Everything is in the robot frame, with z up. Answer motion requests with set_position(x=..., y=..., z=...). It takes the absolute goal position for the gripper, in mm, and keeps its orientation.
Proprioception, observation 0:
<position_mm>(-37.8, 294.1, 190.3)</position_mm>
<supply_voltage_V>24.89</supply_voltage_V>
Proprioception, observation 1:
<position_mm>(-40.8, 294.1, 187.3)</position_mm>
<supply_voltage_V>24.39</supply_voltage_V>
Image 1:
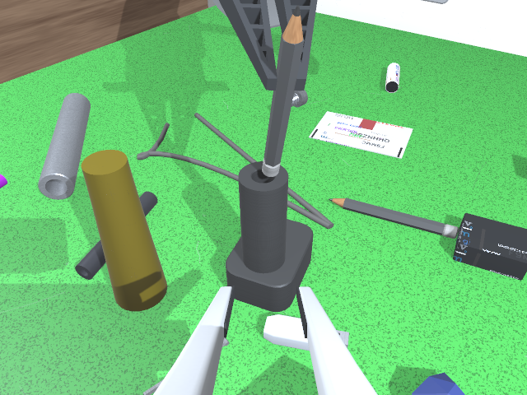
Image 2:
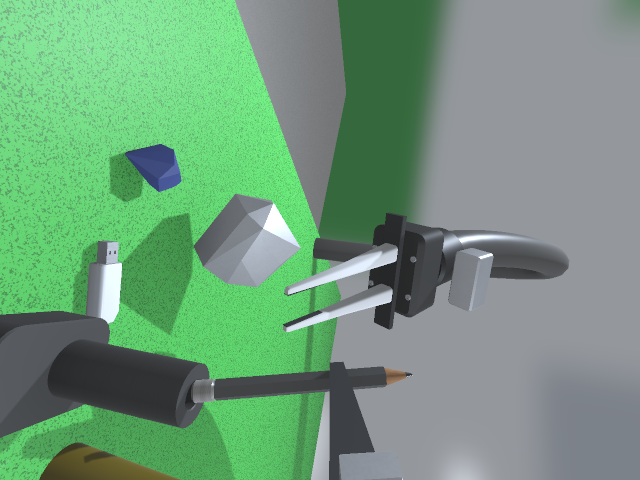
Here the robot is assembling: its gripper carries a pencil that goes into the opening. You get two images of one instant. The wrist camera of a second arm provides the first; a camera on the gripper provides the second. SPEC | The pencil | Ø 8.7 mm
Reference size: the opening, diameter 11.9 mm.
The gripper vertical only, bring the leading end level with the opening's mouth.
set_position(x=-40.8, y=294.1, z=186.1)
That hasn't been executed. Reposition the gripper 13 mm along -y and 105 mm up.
set_position(x=-40.8, y=281.1, z=292.3)
